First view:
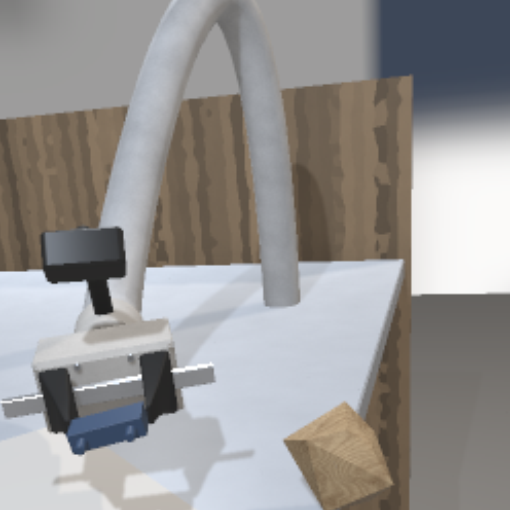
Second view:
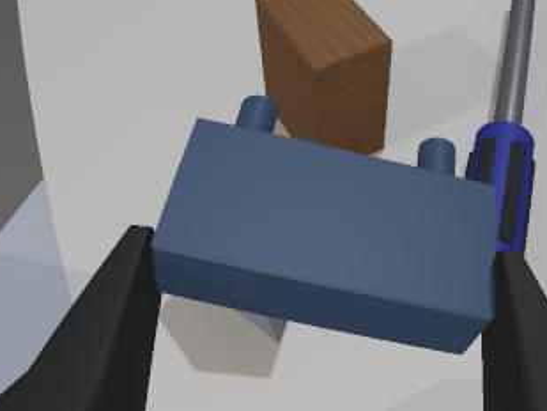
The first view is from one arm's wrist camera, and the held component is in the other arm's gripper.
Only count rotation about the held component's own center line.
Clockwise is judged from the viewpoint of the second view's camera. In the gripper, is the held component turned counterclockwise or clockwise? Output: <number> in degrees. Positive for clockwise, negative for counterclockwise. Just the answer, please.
7
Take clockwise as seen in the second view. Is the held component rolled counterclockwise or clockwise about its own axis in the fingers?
Clockwise
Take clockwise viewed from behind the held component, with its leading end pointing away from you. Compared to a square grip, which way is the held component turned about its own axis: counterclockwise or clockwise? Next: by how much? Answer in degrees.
Clockwise, 7°
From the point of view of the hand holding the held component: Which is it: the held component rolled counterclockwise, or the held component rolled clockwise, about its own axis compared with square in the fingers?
Clockwise
